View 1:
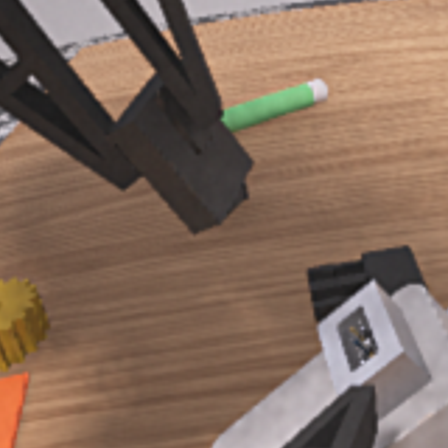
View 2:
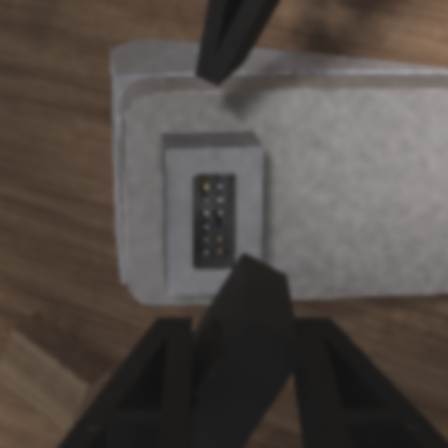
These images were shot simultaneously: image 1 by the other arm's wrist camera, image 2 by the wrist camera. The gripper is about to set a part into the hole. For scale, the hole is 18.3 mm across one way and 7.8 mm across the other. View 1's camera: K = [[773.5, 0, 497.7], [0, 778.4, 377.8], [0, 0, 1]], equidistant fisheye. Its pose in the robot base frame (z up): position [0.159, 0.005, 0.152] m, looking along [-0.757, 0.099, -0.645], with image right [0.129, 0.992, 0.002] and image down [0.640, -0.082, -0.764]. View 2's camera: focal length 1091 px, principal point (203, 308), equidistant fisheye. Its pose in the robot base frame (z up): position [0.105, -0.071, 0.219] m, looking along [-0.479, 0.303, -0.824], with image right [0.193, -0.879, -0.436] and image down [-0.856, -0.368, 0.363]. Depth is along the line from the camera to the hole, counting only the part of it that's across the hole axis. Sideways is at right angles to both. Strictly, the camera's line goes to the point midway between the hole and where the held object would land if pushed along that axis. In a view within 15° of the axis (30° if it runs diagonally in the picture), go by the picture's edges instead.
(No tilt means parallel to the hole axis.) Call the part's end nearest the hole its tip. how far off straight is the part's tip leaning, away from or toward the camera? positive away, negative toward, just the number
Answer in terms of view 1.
+2.2°
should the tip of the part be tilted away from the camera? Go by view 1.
no
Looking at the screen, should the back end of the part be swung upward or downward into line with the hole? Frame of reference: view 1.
downward
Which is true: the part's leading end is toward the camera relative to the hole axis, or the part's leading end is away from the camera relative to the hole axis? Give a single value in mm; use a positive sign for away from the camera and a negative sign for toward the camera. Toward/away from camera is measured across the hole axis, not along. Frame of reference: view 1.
-2.5
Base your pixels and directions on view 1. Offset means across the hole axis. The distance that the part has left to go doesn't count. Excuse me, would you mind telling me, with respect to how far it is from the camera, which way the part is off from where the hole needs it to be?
Too near the camera
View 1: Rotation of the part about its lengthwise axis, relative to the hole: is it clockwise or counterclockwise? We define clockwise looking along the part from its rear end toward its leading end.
clockwise
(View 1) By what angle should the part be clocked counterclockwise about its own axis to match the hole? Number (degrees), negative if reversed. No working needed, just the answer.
29.6
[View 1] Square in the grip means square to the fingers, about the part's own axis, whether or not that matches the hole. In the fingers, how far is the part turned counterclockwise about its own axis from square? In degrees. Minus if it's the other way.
-29.6
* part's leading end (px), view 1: (224, 197)
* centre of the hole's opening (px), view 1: (356, 337)
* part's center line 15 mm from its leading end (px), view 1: (176, 138)
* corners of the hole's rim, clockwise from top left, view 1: (335, 325), (361, 303), (379, 351), (351, 374)
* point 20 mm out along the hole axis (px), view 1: (296, 281)
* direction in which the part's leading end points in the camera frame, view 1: [0.41, 0.59, 0.70]
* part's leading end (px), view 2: (233, 314)
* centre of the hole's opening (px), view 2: (214, 222)
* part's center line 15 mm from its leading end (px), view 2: (236, 361)
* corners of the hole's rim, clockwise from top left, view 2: (192, 174), (236, 172), (235, 268), (193, 270)
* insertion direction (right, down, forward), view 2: [-0.11, -0.40, 0.91]
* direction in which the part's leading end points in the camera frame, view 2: [0.00, -0.40, 0.92]
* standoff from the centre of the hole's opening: 44.5 mm
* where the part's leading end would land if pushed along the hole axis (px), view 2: (199, 213)
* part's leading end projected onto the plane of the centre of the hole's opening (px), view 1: (368, 334)
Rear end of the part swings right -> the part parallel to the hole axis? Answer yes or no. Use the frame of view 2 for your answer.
yes
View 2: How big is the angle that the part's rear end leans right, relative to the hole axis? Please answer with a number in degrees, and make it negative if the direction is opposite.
-6.0
